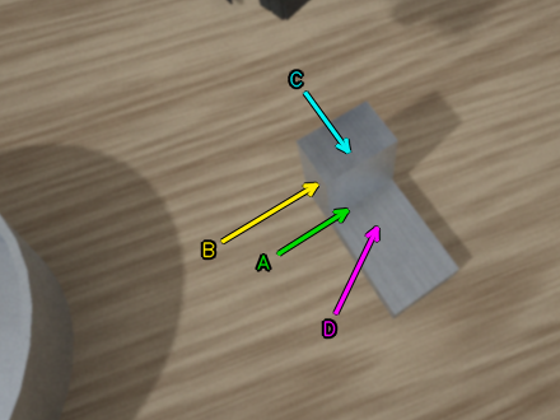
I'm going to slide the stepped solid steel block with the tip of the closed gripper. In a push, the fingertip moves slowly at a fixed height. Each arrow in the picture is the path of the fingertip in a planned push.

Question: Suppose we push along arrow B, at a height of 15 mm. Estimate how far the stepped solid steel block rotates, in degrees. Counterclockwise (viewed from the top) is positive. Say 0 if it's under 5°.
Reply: -11
